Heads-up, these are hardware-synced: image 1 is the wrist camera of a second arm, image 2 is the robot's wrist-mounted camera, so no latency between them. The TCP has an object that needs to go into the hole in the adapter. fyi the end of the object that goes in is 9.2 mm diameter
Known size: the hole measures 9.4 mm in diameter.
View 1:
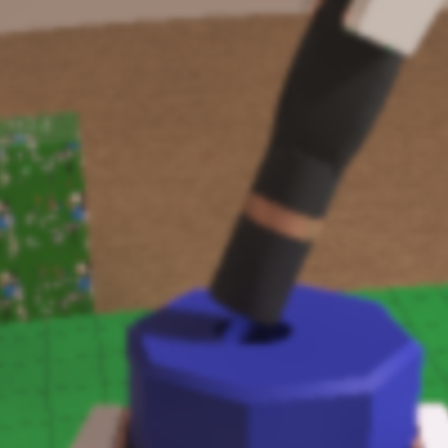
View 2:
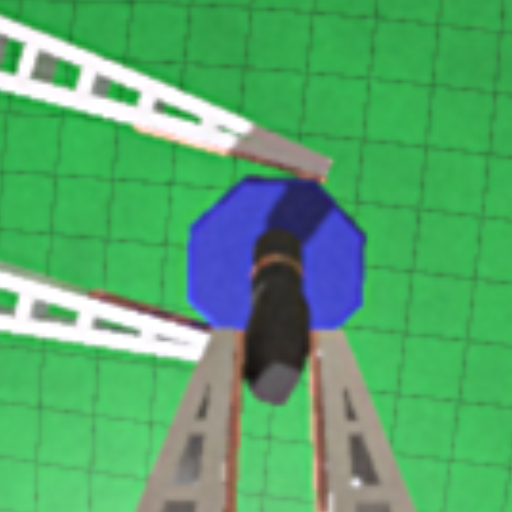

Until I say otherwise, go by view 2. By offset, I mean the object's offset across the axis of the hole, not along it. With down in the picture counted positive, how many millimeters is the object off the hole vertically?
-1 mm

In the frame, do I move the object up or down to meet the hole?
down

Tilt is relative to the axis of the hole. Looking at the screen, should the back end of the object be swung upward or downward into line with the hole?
upward
